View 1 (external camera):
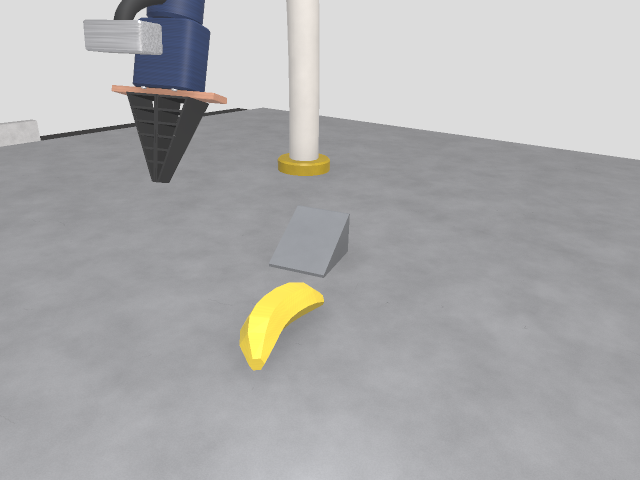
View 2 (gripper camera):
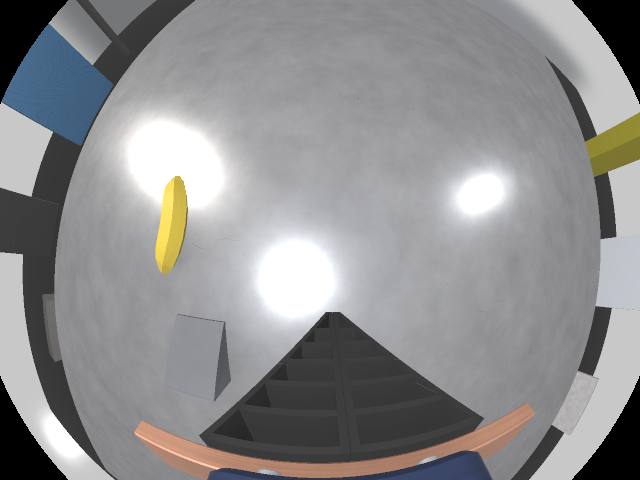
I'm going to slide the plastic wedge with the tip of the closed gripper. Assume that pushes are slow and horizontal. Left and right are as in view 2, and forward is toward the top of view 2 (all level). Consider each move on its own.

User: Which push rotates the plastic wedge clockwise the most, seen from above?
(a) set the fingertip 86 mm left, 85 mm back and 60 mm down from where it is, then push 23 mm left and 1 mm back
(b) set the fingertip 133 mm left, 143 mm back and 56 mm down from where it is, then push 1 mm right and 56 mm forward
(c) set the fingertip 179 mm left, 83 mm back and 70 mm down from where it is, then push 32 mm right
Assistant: (a)

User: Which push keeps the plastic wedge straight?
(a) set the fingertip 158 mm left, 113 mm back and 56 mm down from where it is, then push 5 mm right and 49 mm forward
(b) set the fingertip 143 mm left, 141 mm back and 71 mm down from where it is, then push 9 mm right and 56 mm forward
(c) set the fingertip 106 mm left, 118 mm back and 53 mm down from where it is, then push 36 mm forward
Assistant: (b)

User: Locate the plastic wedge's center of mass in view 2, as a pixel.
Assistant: [197, 361]

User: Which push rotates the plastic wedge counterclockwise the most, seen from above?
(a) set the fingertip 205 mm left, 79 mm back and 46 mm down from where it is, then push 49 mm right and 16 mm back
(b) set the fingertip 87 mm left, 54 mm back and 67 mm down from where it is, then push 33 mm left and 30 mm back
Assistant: (a)

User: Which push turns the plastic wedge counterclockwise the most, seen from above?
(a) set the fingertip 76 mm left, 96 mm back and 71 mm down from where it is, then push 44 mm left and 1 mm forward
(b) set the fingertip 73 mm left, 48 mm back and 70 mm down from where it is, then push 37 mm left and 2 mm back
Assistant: (b)
